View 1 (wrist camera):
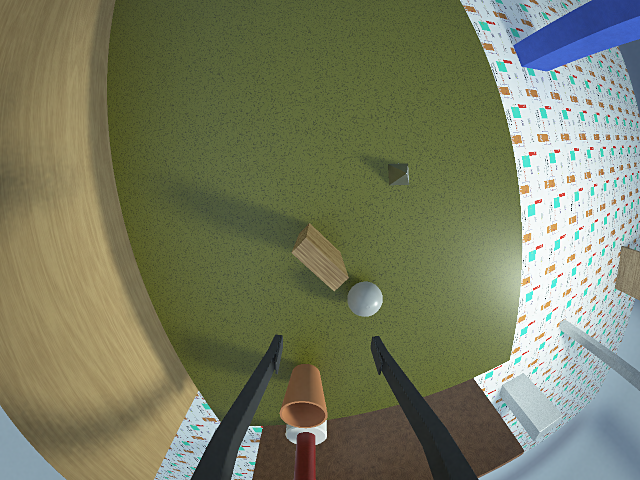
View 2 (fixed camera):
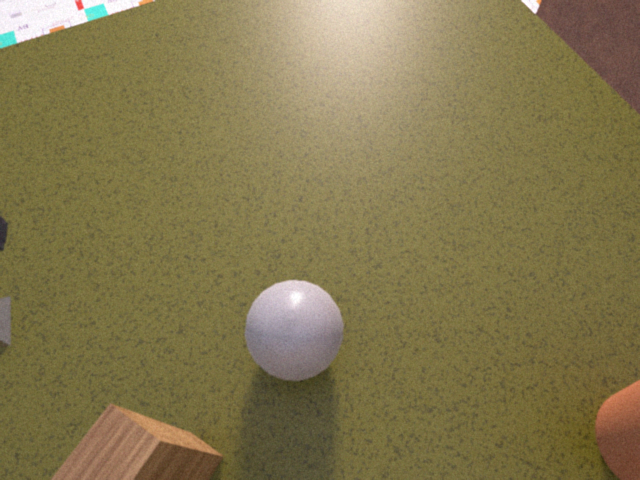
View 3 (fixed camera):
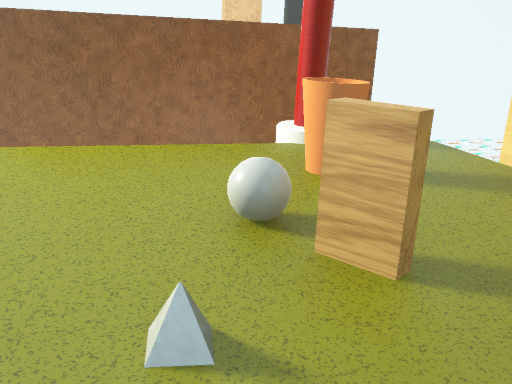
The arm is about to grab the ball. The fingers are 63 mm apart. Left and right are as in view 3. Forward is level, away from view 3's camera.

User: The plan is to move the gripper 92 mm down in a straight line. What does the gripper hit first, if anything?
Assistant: Nothing
